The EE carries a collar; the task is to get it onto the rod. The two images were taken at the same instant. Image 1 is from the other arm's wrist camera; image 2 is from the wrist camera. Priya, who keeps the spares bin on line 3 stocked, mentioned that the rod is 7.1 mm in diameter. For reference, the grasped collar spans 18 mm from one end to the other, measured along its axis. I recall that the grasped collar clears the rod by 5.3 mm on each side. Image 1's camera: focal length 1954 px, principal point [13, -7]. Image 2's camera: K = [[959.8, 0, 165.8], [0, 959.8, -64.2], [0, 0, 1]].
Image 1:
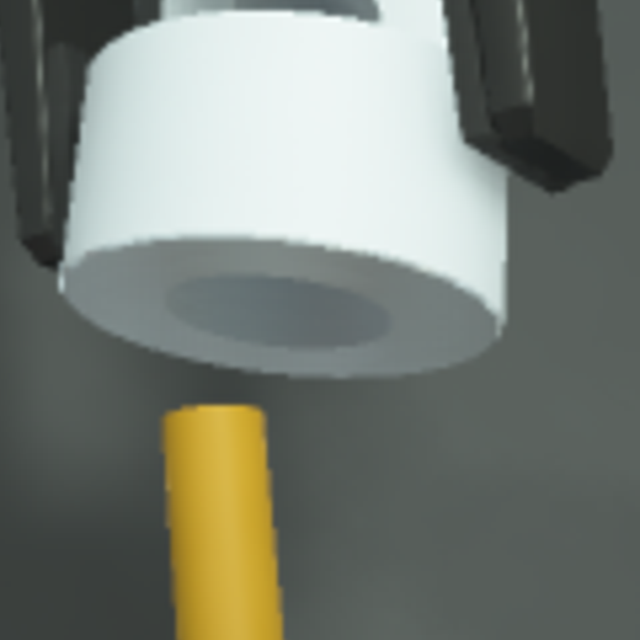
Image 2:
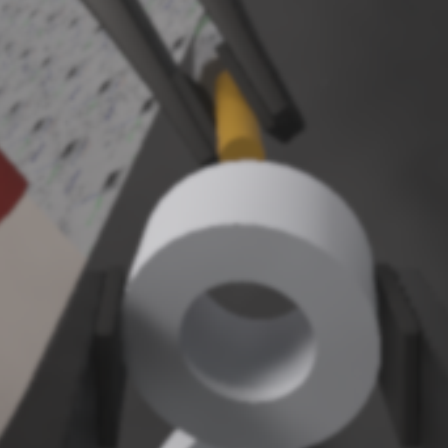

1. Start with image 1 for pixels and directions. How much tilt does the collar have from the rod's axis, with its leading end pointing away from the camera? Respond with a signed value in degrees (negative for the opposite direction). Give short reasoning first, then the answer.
Leading end at [276, 313]
10 mm back along its center line: [286, 192]
If it were straight, that would be at [264, 190]
The difference has a component of 1.8 px away from the camera
At about 4.0 px/mm, that's 1.8 / 4.0 = 0.4 mm
Its rear end leans asin(0.4 / 10) = 2° that way, so its leading end points towards the camera
Answer: -2

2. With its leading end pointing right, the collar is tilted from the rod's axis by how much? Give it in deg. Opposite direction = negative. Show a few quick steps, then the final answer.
Leading end at [276, 313]
10 mm back along its center line: [286, 192]
If it were straight, that would be at [264, 190]
The difference has a component of 21.9 px right
At about 12.66 px/mm, that's 21.9 / 12.66 = 1.7 mm
Its rear end leans asin(1.7 / 10) = 10° that way, so its leading end points left
Answer: -10

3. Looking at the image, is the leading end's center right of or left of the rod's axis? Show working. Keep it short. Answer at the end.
Leading end at [276, 313], rod at [212, 416]
Gap along the axis ≈ 10.2 mm
Pushed straight on, it lands at [289, 445]
Its miss has a component of 74.5 px right
Scale that way ≈ 13.85 px/mm
Offset = 74.5 / 13.85 = 5.4 mm
Answer: Right

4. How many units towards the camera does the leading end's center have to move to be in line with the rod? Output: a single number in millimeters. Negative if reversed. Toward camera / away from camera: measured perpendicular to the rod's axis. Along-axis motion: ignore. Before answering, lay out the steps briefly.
Image 1: leading end at [276, 313], rod at [212, 416]
Image 2: leading end at [255, 266], rod at [242, 158]
Let g be the gap along the axis, d the offset away from image 1's camera, and s the offset to the right in image 1
s ≈ 5.4 mm
In image 1 it looks 7.5 mm out along the axis: 0.98 g - 0.21 d = 7.5
In image 2 it looks 15.6 mm out along the axis: 0.32 g + 0.87 d + 0.37 s = 15.6
Solving: g = 10.2 mm, d = 11.9 mm
Answer: +11.9
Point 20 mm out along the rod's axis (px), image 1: [190, 147]
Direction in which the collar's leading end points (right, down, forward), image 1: [-0.14, 0.89, -0.44]
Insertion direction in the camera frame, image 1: [0.04, 0.91, -0.42]
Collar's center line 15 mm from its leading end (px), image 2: [248, 329]
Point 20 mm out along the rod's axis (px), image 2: [249, 206]
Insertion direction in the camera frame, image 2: [0.03, -0.10, 0.99]
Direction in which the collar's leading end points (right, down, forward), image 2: [0.15, -0.22, 0.96]
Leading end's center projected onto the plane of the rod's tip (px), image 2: [251, 238]
